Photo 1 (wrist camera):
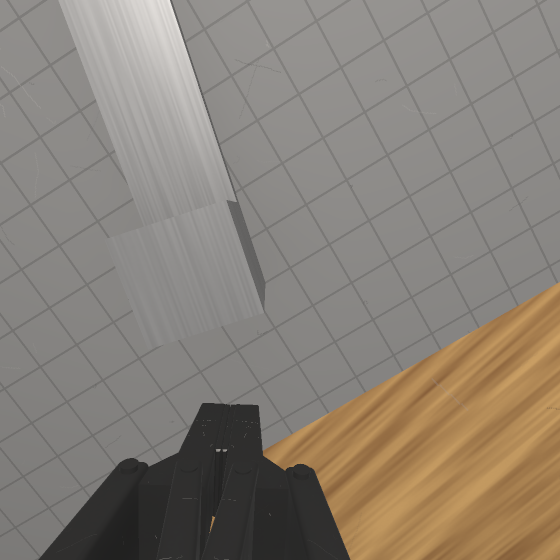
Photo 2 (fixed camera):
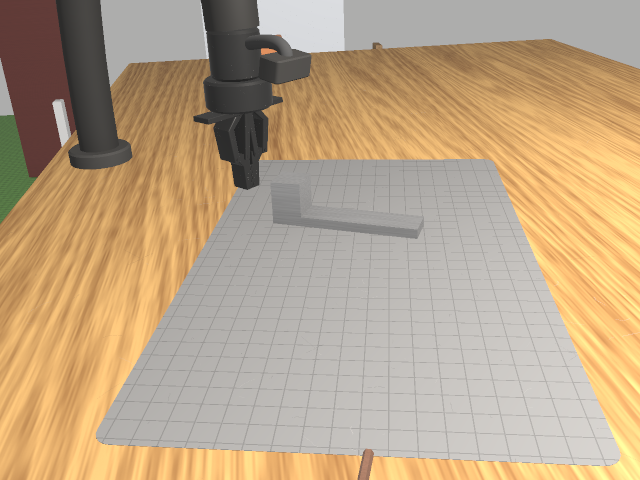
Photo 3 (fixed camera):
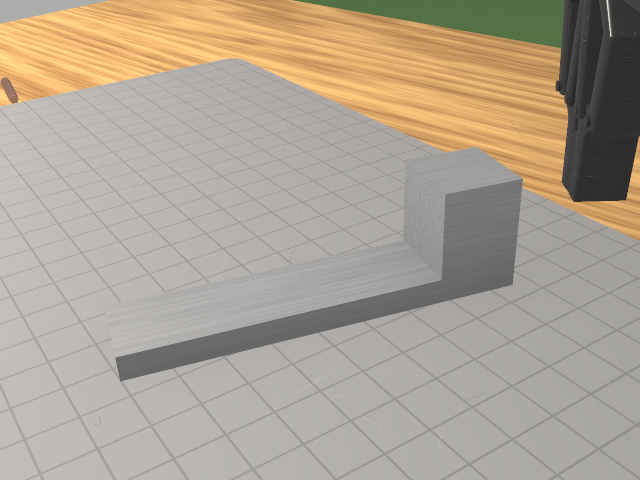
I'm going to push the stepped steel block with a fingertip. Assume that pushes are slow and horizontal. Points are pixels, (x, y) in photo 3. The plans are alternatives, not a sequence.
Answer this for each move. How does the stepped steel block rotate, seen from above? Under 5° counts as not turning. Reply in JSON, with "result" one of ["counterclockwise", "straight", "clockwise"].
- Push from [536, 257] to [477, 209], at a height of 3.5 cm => {"result": "counterclockwise"}
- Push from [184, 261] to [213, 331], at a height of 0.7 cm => {"result": "counterclockwise"}
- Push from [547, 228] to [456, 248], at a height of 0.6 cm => {"result": "straight"}
